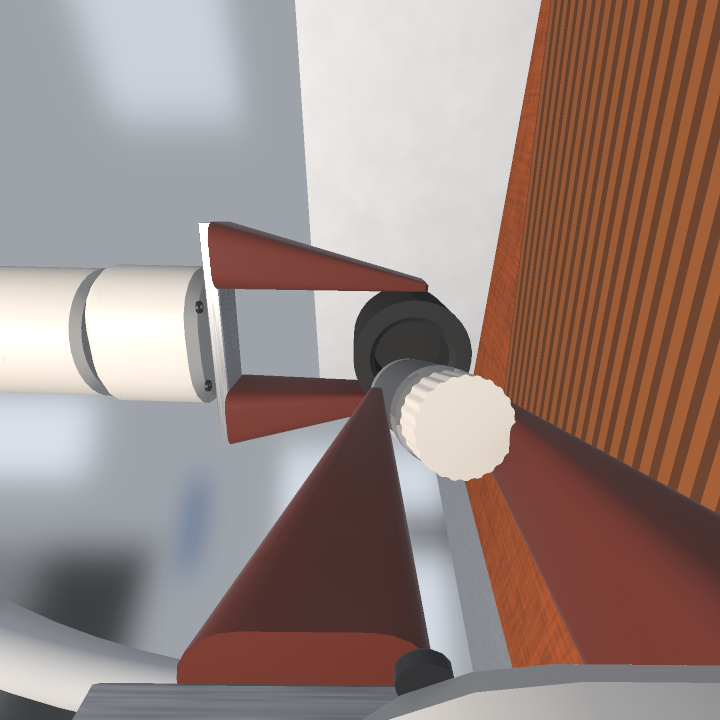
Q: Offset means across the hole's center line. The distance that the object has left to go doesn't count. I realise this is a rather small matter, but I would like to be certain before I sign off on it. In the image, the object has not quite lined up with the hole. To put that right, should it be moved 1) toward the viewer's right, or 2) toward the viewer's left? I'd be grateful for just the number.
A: 1
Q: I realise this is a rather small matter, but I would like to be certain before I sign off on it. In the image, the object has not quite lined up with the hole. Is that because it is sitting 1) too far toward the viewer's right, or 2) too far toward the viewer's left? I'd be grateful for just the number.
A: 2
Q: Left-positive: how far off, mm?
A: 6.9 mm
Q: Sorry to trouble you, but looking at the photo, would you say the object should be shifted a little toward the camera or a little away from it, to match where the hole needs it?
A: toward
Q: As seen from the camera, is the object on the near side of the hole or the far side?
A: far
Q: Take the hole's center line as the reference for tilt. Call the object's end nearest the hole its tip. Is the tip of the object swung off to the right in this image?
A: No.
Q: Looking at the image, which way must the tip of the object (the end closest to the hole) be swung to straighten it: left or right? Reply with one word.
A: right
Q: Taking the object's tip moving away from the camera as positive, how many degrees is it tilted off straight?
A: 11°
